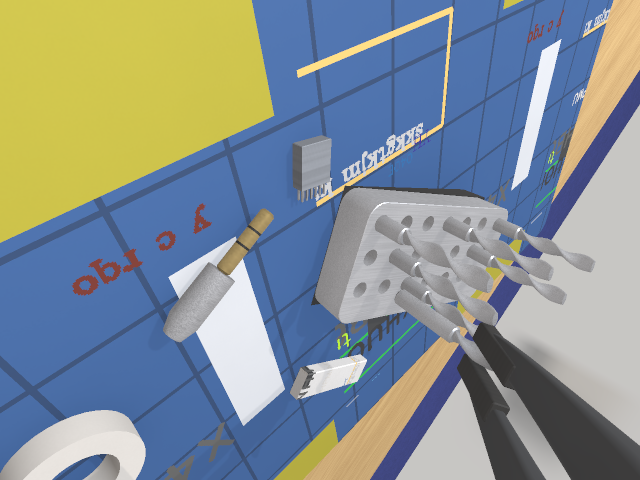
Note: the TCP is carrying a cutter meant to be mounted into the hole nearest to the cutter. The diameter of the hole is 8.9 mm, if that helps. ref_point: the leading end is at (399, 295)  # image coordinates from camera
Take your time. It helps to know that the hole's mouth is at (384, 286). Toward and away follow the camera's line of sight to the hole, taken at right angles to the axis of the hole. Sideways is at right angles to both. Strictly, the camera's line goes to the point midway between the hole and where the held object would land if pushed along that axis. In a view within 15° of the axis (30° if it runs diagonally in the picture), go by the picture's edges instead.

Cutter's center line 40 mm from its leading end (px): (463, 341)
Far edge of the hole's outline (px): (388, 289)
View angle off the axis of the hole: 57 degrees
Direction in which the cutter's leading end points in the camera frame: [-0.58, -0.42, 0.70]
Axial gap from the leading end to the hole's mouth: 10.7 mm
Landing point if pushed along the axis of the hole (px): (385, 285)
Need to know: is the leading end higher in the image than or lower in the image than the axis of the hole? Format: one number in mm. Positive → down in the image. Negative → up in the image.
-0.7
